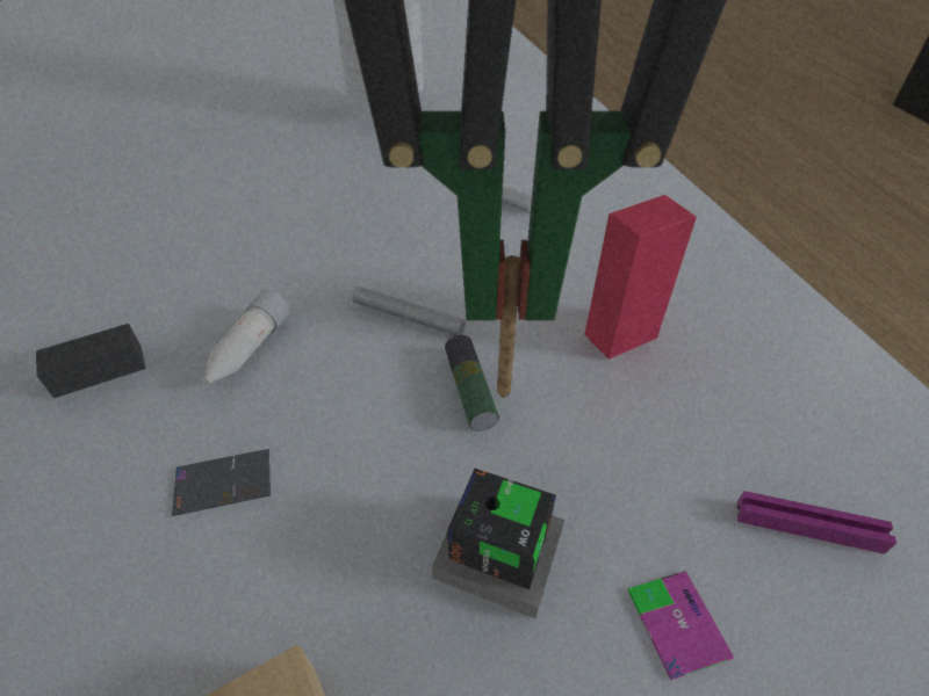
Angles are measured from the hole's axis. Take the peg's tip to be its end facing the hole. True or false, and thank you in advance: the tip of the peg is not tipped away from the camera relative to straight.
True
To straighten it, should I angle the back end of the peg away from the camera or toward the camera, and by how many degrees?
Toward the camera, 3 degrees
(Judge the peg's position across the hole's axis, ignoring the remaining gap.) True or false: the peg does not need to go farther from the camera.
True
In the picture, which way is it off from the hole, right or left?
right
